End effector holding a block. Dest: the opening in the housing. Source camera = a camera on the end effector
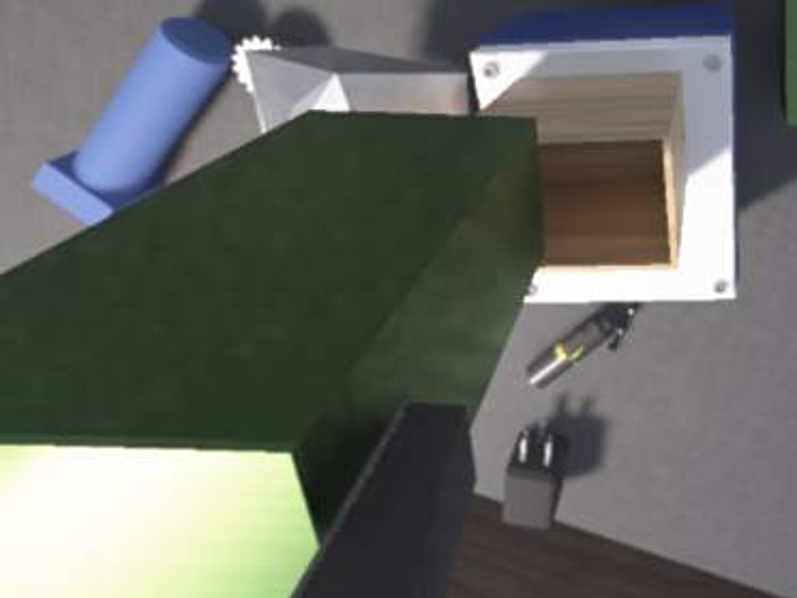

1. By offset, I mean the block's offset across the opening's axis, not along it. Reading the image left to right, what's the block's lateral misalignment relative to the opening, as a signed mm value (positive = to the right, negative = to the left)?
-26.1 mm
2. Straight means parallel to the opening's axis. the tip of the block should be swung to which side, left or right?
right
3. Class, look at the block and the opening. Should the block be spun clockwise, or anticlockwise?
anticlockwise
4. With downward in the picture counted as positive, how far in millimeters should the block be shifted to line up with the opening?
+10.3 mm
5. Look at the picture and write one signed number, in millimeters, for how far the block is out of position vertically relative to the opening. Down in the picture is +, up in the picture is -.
-10.3 mm
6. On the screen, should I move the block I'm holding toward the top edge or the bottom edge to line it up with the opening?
bottom
